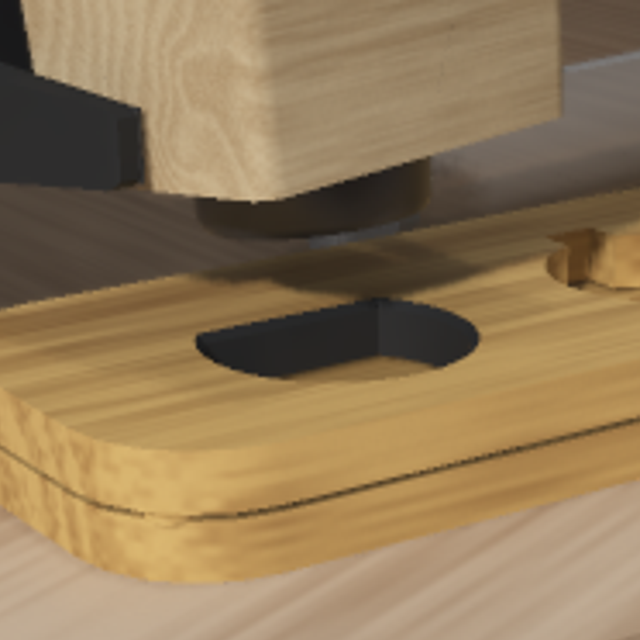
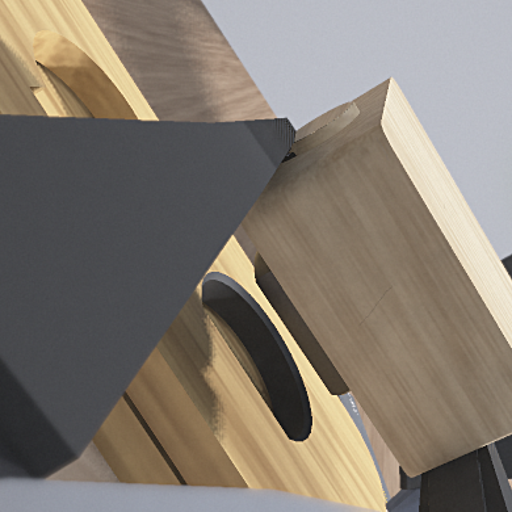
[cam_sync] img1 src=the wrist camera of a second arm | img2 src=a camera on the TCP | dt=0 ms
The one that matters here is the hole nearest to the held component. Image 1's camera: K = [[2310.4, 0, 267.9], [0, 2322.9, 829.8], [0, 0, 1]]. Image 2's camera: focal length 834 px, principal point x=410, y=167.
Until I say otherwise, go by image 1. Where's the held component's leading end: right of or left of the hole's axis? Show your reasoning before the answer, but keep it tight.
Leading end at x=315, y=213, hole at x=337, y=337
Gap along the axis ≈ 11.4 mm
Pushed straight in, it lands at x=316, y=314
Its miss has a component of 20.9 px left
Scale that way ≈ 8.99 px/mm
Offset = 20.9 / 8.99 = 2.3 mm
So: left
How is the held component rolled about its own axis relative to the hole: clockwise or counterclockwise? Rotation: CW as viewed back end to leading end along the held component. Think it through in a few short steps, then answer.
Across its leading end, its midline runs from x=230, y=238 to x=395, y=189
Matched to the hole, that would run from x=218, y=236 to x=407, y=190
So it's rolled about 10° counterclockwise
So: counterclockwise
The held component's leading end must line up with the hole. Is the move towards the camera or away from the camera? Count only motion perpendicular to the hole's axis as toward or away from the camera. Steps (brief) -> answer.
Image 1: leading end at x=315, y=213, hole at x=337, y=337
Image 2: leading end at x=301, y=317, hole at x=259, y=353
Let g be the gap along the axis, d the offset away from image 1's camera, and s the offset to the right in image 1
s ≈ -2.3 mm
In image 1 it looks 13.3 mm out along the axis: 0.96 g + 0.3 d = 13.3
In image 2 it looks 8.0 mm out along the axis: 0.95 g - 0.29 d + 0.13 s = 8.0
Solving: g = 11.3 mm, d = 8.3 mm
So: towards
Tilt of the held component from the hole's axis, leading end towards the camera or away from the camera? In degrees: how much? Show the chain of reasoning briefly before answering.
If it were straight, the held component would be seen about 76° from end-on
It's seen about 79° from end-on
Its back end leans 79 - 76 = 3° away from the camera, so its leading end points towards the camera
So: towards, 3 degrees
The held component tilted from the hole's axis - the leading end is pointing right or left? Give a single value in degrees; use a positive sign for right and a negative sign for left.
5
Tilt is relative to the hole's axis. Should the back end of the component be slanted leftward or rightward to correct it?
It should be slanted rightward.
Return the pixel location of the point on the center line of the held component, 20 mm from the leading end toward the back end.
x=295, y=23
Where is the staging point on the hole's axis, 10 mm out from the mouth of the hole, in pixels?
x=336, y=245
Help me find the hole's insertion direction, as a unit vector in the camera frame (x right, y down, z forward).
[0.02, 0.87, 0.49]
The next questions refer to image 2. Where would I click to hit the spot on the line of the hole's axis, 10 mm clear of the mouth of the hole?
x=310, y=322
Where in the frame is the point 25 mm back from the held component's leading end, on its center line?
x=444, y=242
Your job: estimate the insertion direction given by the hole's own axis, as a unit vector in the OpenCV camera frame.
[-0.85, 0.53, 0.06]
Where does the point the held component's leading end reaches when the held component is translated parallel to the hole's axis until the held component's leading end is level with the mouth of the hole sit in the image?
x=239, y=355
